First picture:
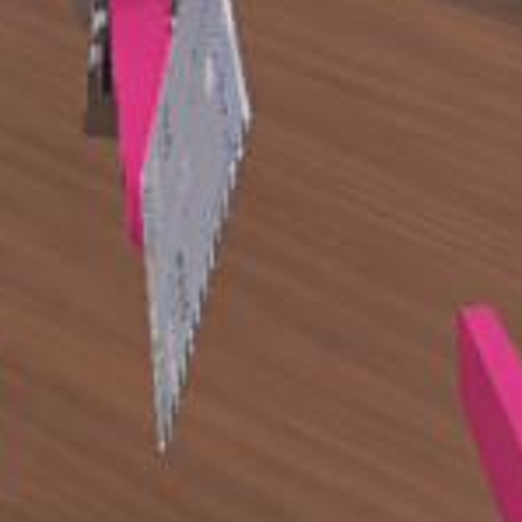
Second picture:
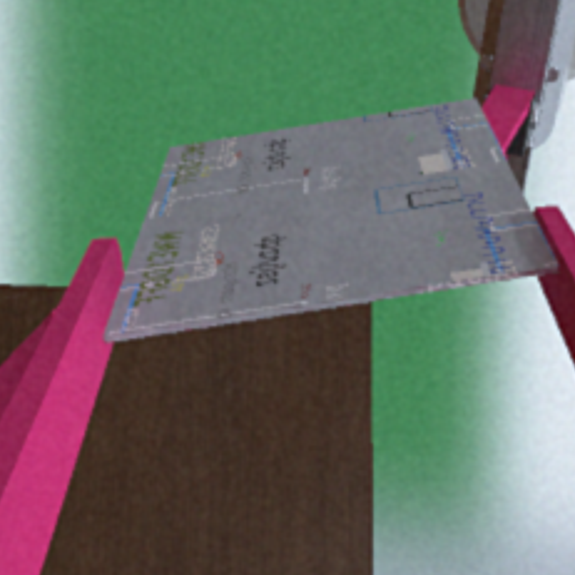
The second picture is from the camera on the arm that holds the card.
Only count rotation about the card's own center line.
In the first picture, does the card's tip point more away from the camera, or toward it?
toward

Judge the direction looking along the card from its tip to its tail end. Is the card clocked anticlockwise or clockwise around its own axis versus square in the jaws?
clockwise

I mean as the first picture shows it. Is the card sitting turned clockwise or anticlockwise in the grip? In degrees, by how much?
5 degrees clockwise
